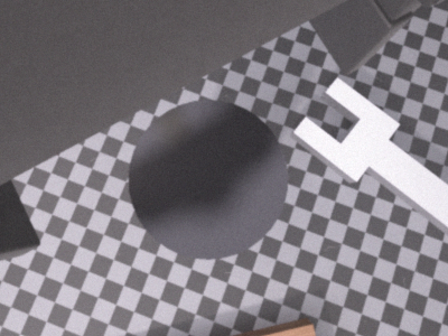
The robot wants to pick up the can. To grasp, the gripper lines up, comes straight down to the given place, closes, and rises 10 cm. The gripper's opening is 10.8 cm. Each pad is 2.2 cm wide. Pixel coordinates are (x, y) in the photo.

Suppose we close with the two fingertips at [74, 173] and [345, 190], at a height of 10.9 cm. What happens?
It's held firmly, and lifts cleanly.
